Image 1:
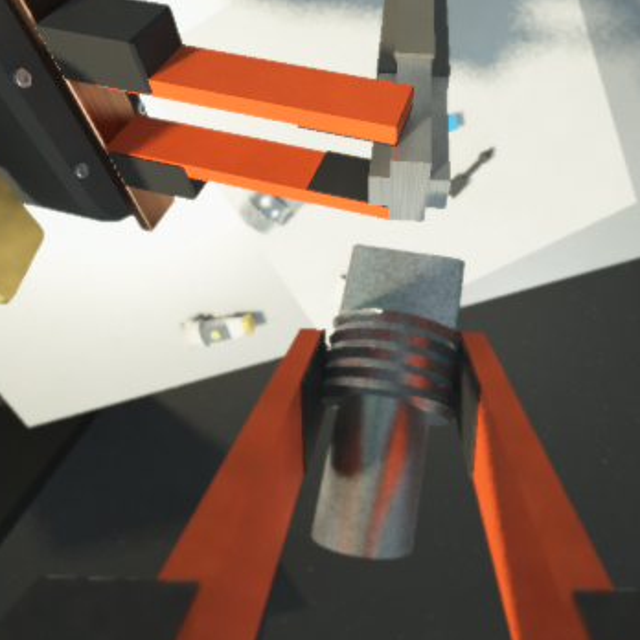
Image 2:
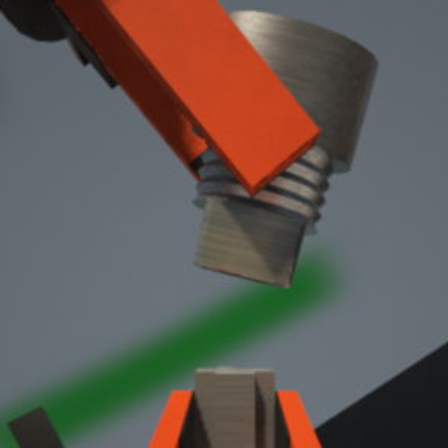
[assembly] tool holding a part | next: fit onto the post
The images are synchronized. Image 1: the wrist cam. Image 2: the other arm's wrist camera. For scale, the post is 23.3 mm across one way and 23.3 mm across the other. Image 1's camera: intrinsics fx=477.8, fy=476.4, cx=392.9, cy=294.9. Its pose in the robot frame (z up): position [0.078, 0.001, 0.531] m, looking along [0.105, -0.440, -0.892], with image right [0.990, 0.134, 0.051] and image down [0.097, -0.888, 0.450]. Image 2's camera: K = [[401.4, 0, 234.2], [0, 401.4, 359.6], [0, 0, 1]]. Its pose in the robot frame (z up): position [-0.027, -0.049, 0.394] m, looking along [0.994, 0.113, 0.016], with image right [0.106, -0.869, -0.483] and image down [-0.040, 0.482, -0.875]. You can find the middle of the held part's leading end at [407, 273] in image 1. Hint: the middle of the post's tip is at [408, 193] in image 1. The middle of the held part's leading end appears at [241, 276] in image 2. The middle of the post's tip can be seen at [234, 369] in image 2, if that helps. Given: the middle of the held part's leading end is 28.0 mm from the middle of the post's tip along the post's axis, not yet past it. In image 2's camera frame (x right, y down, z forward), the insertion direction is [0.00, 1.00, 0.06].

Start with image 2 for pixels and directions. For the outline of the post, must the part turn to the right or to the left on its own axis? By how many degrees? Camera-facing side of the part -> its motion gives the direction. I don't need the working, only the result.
1 degree left
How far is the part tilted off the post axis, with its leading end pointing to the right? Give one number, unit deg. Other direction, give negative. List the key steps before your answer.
Leading end at [241, 276]
50 mm back along its center line: [283, 99]
If it were straight, that would be at [241, 104]
The difference has a component of 40.9 px to the right
At about 3.49 px/mm, that's 40.9 / 3.49 = 11.7 mm
Its rear end leans asin(11.7 / 50) = 14° that way, so its leading end points to the left
Answer: -14
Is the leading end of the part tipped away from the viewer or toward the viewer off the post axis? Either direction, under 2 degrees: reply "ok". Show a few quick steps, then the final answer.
If it were straight, the part would be seen about 98° from end-on
It's seen about 92° from end-on
Its rear end leans 98 - 92 = 6° toward the viewer, so its leading end points away from the viewer
Answer: Away
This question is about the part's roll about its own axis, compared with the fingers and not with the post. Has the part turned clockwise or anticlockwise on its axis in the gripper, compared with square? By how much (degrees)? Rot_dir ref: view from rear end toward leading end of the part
1 degree anticlockwise
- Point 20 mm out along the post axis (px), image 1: [406, 245]
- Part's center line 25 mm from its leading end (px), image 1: [392, 365]
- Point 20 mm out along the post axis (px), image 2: [234, 303]
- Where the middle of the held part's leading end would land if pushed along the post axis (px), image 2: [240, 369]
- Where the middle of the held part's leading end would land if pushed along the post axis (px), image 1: [410, 198]
